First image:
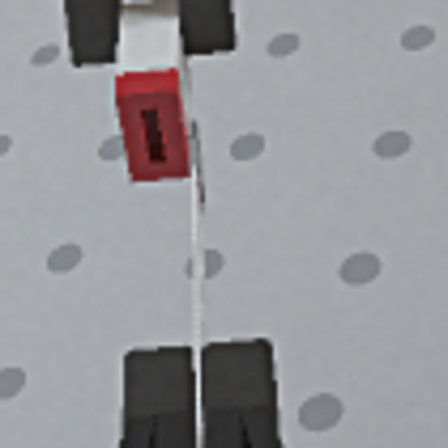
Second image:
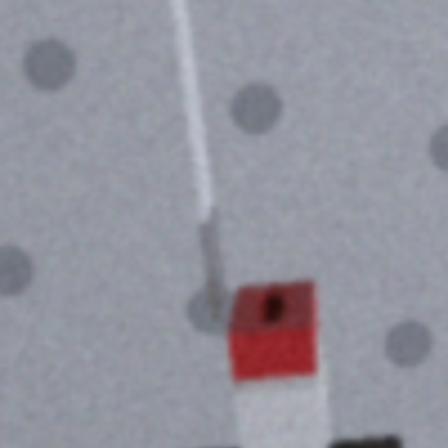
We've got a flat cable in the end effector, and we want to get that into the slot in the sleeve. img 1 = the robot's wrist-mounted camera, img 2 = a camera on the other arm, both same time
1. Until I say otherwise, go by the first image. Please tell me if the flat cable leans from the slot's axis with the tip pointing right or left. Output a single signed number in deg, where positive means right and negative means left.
-1
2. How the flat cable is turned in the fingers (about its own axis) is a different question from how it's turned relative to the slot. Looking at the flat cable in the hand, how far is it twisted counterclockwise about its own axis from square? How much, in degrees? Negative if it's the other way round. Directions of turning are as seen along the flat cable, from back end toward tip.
0
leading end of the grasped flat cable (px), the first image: [196, 142]
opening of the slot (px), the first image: [153, 137]
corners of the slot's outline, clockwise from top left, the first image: [140, 111], [157, 110], [166, 163], [149, 164]
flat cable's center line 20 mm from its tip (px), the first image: [198, 243]
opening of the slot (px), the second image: [273, 305]
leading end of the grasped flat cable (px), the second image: [219, 304]
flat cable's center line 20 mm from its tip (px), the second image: [193, 117]
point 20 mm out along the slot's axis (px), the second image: [251, 115]
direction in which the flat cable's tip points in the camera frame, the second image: [0.13, 0.99, 0.09]
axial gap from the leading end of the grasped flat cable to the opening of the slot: 0 mm
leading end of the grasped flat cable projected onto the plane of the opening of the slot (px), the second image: [219, 306]
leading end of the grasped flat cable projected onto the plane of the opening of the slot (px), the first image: [196, 142]
